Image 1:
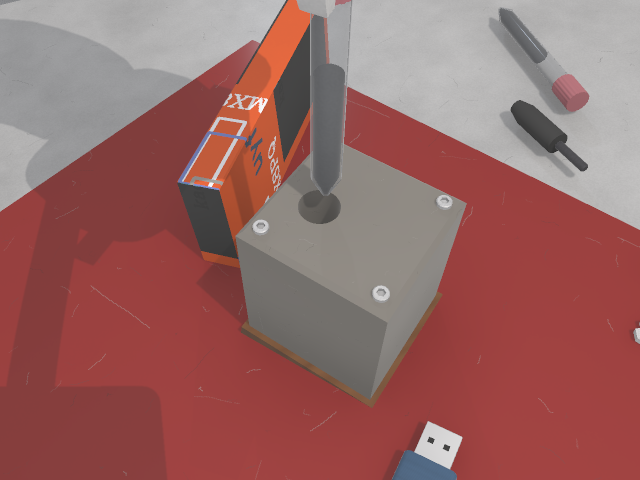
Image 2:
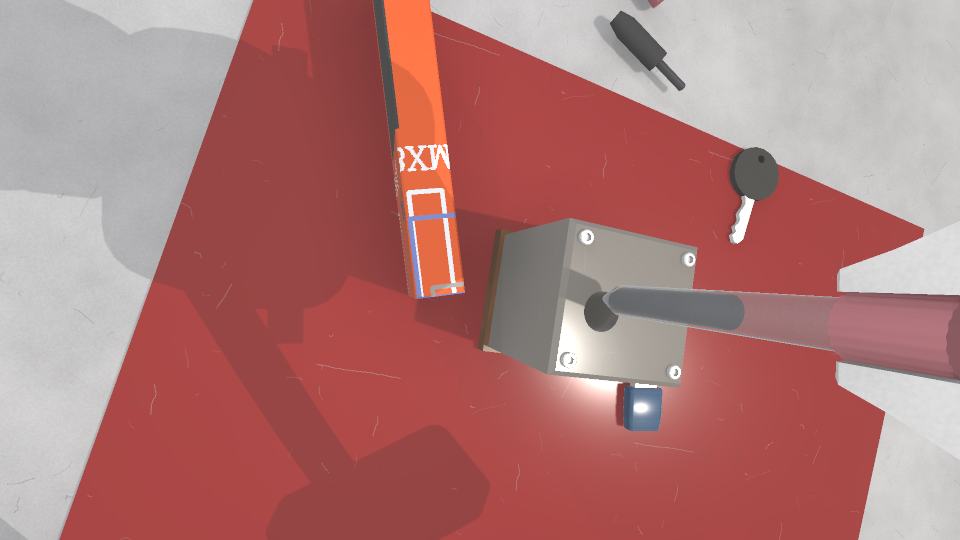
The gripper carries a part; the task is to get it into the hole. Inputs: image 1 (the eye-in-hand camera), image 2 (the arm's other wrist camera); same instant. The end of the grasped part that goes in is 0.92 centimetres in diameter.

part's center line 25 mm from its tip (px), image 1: [327, 135]
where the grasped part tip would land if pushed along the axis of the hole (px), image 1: [325, 197]
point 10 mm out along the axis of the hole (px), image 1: [320, 185]

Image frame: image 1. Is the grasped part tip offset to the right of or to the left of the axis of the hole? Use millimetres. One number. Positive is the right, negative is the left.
1.8
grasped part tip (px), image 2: [605, 298]
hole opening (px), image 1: [319, 206]
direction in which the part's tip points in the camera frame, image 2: [-0.31, -0.02, 0.95]
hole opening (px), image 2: [601, 311]

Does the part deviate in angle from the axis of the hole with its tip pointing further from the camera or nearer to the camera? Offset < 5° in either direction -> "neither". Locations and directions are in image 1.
neither
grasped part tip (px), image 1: [325, 193]

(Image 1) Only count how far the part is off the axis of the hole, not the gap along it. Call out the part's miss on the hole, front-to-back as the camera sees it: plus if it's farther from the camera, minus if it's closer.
+3.9 mm

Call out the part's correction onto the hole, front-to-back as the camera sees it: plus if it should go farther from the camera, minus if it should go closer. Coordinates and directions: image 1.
-3.9 mm
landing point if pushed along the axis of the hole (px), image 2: [602, 298]
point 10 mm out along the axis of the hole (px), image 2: [621, 314]
